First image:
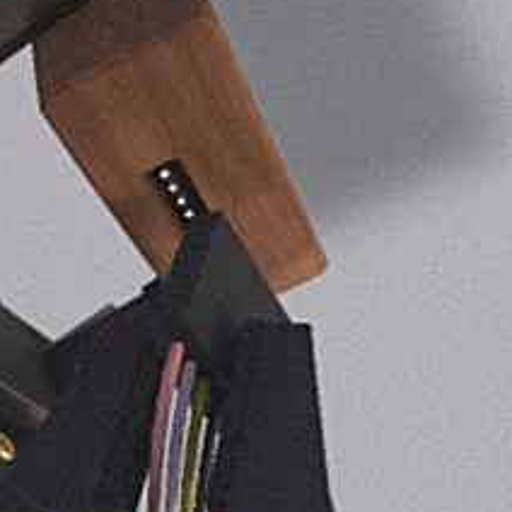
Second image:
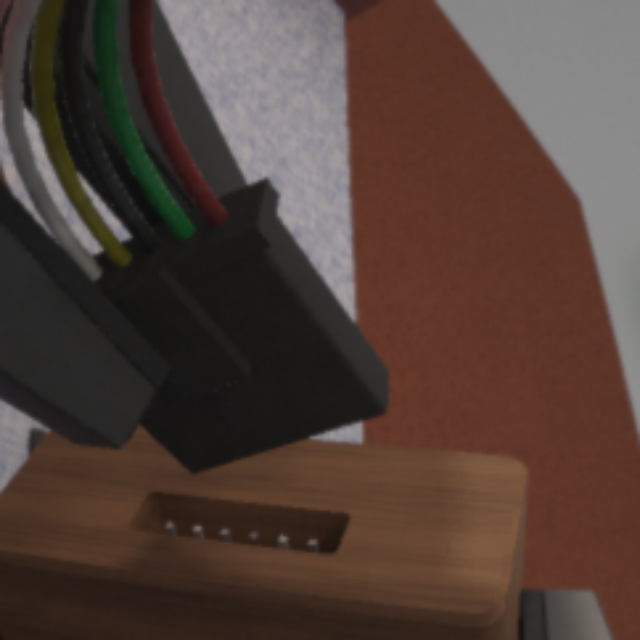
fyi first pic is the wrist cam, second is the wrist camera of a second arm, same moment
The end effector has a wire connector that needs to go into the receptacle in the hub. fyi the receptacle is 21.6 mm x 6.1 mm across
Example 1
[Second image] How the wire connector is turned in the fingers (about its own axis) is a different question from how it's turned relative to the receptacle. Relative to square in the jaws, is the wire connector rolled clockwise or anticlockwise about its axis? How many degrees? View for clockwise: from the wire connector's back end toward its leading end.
Anticlockwise, 23°
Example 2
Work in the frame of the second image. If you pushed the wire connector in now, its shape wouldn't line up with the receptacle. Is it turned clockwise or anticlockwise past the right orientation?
It's turned anticlockwise past it.
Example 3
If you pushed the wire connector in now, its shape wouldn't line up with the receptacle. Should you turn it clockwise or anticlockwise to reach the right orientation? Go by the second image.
Turn it clockwise.
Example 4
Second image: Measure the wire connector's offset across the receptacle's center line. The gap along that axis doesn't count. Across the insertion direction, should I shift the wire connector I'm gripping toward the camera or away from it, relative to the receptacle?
I should shift it toward the camera.
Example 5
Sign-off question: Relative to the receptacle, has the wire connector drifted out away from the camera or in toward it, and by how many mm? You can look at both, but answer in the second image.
Out away from the camera, 1.2 mm
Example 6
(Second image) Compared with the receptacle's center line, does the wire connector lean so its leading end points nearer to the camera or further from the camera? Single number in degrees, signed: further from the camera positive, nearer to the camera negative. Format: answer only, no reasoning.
10
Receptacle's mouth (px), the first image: [187, 215]
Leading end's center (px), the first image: [241, 273]
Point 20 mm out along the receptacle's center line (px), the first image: [225, 325]
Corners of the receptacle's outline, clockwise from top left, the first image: [136, 175], [177, 156], [233, 249], [196, 266]
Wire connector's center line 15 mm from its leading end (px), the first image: [222, 346]
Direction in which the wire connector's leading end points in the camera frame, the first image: [-0.02, -0.53, 0.85]
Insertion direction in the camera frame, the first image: [-0.42, -0.67, 0.61]
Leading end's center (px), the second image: [287, 424]
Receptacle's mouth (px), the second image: [236, 521]
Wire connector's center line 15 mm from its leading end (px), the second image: [195, 319]
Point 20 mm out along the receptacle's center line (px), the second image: [203, 339]
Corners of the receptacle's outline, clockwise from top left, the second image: [149, 491], [352, 513], [336, 555], [125, 529]
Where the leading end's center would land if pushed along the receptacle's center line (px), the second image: [298, 503]
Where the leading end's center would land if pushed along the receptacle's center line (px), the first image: [223, 225]
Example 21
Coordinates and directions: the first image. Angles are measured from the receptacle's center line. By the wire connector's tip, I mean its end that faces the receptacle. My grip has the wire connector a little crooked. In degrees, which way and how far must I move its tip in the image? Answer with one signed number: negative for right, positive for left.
22°
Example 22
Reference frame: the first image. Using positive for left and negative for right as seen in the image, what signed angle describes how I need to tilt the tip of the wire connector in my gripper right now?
22°
